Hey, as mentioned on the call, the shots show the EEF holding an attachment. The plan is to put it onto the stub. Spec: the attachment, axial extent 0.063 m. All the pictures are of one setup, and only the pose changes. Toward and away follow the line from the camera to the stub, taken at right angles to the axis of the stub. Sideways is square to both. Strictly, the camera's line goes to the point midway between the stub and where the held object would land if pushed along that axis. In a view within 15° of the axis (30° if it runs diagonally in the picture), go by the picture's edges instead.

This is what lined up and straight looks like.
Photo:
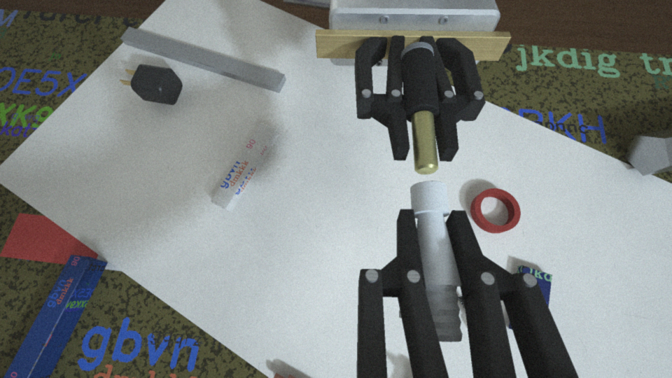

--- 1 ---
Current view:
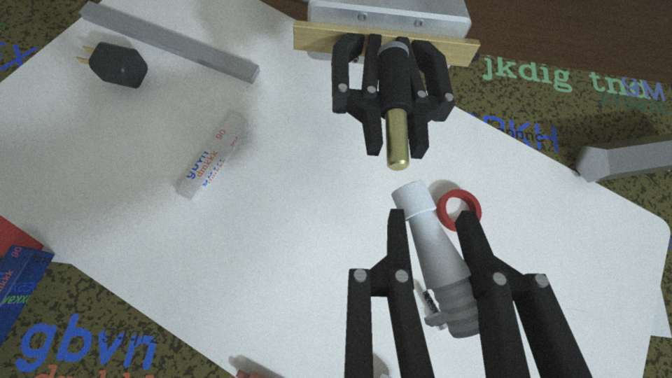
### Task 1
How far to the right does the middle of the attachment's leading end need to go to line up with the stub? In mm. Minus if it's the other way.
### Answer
-4
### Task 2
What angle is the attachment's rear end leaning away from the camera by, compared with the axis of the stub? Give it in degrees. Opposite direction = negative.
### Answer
+7

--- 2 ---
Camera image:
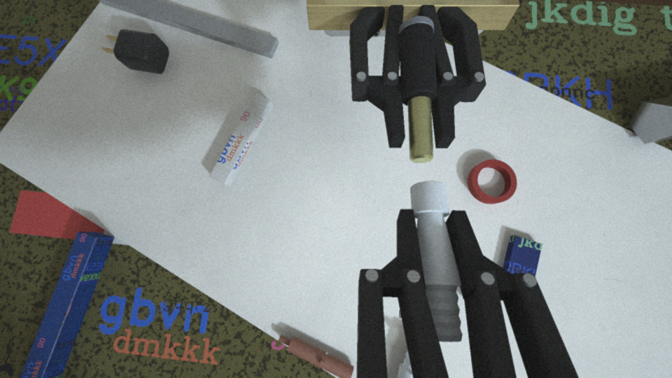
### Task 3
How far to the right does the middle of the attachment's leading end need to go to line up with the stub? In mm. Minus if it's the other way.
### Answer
-2
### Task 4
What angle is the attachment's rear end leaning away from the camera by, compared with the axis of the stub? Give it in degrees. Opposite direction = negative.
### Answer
-9

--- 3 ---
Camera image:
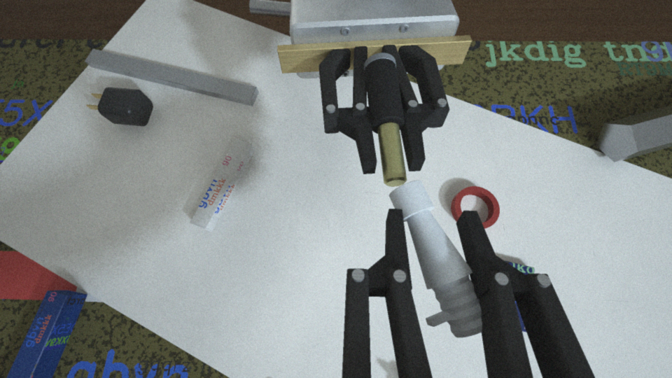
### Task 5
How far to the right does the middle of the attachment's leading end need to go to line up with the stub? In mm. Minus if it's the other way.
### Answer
-4
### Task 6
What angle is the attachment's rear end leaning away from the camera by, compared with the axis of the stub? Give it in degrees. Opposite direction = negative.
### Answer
+4

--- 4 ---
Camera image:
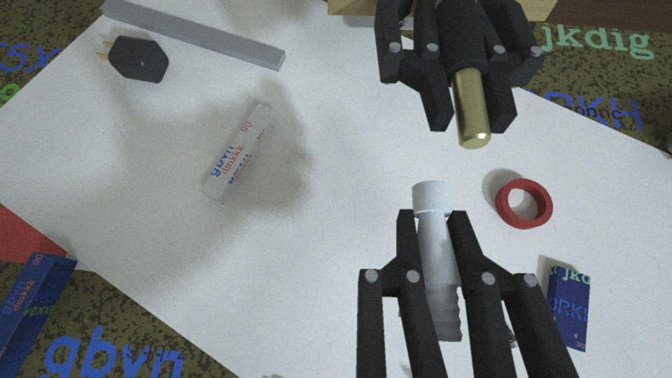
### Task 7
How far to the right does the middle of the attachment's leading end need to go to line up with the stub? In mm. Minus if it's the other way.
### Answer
+19
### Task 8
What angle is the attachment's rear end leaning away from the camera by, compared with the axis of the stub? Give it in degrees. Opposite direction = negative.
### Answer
-2

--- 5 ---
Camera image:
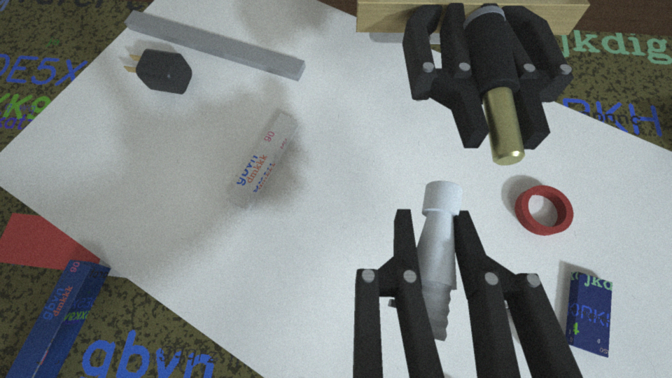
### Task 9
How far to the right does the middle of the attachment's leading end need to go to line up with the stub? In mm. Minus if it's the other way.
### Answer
+26
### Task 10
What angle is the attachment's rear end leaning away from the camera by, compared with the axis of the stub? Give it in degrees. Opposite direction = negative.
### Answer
-6

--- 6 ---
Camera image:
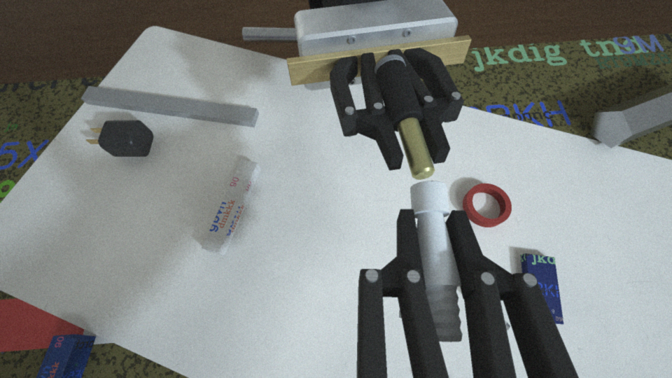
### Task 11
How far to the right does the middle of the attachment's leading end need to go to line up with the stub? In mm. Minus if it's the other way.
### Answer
0
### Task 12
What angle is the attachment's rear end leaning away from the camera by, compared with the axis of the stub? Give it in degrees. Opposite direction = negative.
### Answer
0
